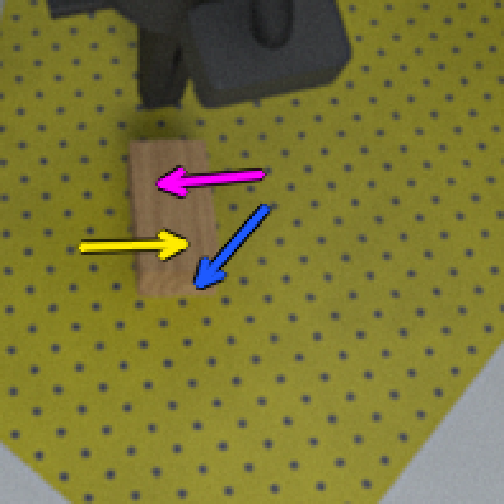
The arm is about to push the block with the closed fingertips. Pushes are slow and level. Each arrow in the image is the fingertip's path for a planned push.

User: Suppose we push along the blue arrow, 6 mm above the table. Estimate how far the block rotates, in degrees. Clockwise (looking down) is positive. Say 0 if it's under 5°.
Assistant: 23
